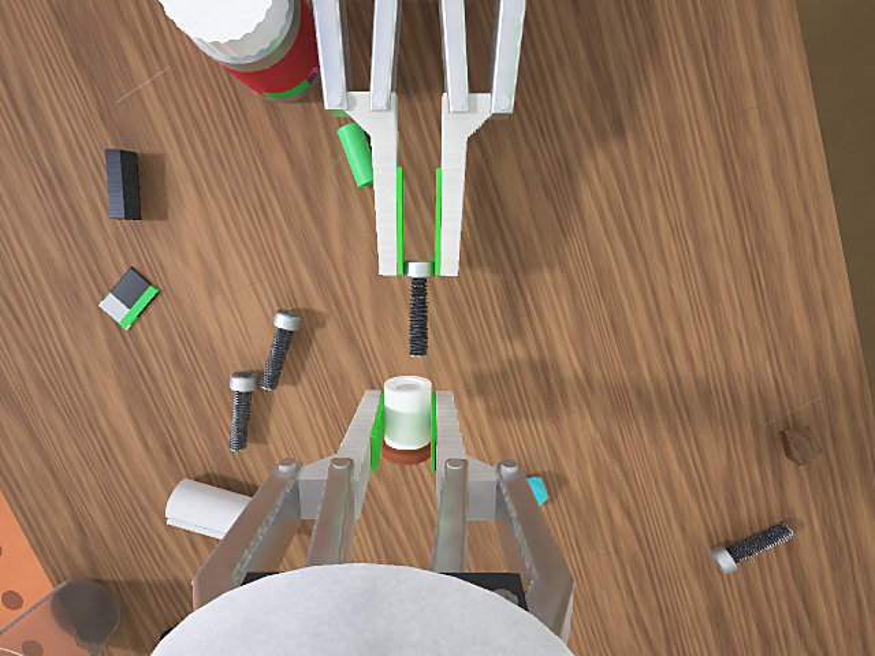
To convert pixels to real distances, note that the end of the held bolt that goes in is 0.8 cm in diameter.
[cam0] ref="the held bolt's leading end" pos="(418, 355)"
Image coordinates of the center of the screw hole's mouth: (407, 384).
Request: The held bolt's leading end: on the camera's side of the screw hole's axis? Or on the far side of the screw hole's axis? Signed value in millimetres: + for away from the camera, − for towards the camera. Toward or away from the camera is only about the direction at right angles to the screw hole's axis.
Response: 10.0

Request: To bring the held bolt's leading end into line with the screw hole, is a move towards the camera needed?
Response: Yes

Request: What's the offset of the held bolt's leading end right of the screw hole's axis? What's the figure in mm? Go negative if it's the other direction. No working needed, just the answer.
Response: 4.1

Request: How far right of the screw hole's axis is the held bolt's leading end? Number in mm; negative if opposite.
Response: 4.1

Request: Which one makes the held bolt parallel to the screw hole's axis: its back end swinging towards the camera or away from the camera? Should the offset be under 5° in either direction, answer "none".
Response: Towards

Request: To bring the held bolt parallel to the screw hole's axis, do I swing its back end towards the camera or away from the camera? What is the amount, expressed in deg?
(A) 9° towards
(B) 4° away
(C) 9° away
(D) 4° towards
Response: A
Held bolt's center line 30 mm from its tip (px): (419, 279)
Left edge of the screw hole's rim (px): (395, 384)
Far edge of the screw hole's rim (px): (408, 379)
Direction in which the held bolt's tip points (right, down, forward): [-0.01, 1.00, 0.10]
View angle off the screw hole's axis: 68°

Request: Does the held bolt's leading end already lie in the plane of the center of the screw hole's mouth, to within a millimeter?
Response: No
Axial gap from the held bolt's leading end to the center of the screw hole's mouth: 8.2 mm
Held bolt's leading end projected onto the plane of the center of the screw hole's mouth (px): (418, 374)
